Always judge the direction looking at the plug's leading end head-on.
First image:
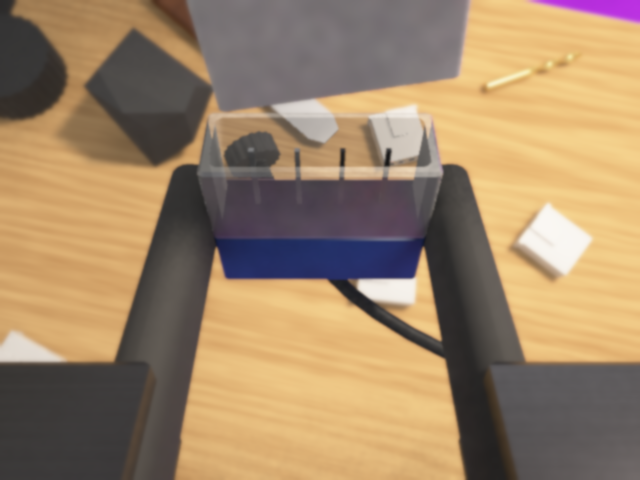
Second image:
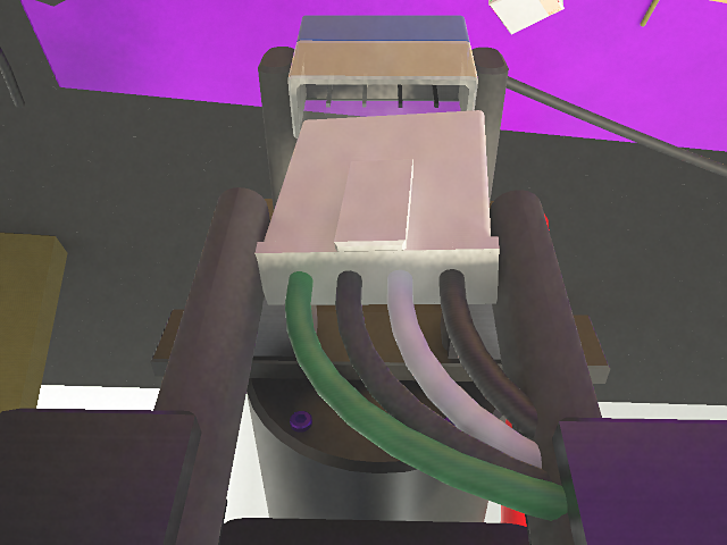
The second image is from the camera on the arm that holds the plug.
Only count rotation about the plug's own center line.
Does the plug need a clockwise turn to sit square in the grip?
No
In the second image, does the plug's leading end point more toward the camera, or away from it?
Away
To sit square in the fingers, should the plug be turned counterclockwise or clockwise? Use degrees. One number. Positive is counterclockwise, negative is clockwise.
7
